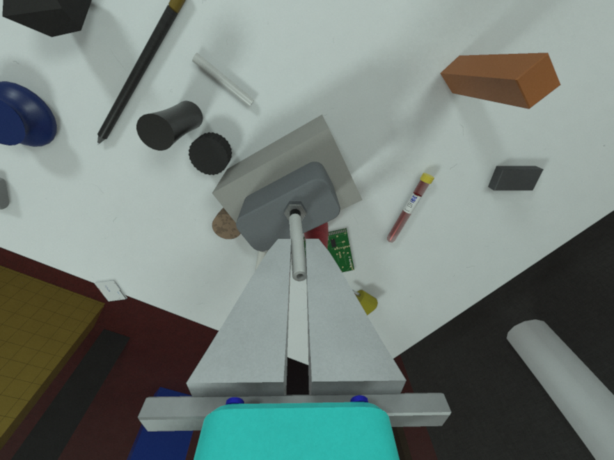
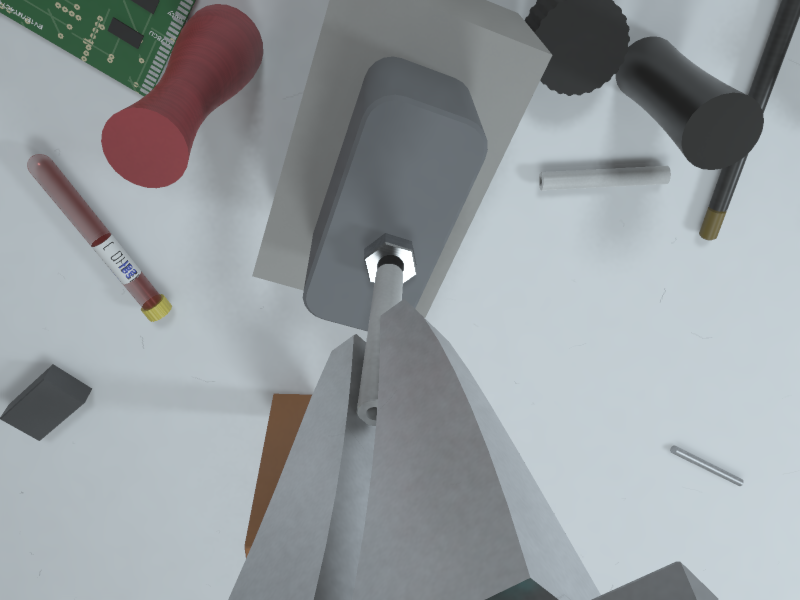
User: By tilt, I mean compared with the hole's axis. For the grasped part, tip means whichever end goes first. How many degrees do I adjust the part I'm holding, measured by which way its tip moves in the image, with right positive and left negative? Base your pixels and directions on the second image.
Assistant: -4°
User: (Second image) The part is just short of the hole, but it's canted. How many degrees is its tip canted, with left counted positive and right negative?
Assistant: -4°
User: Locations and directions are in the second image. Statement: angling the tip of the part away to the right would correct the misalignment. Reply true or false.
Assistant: false
